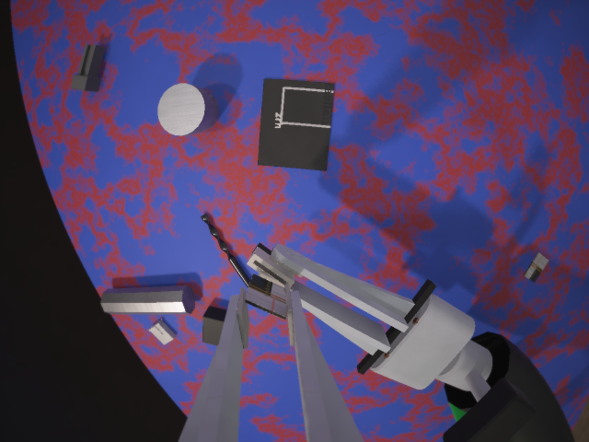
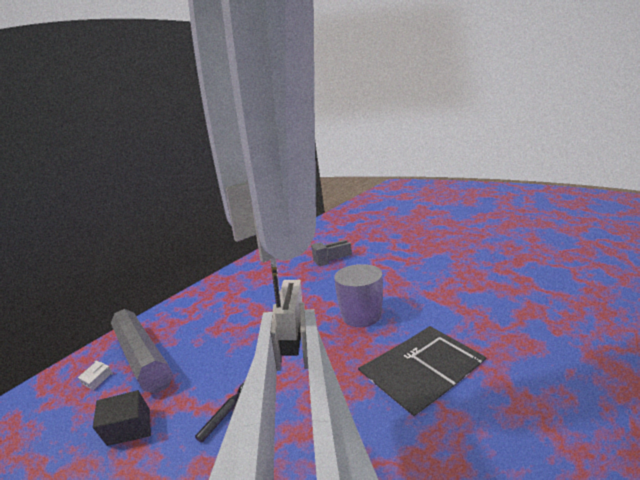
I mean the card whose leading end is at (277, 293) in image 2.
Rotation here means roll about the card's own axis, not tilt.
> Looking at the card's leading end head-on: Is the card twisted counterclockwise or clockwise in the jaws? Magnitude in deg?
Counterclockwise, 30 degrees
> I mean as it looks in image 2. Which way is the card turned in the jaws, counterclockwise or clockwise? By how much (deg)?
Clockwise, 30 degrees
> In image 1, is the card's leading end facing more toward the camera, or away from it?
Away
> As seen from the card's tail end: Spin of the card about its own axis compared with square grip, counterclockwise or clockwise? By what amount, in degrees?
Clockwise, 30 degrees
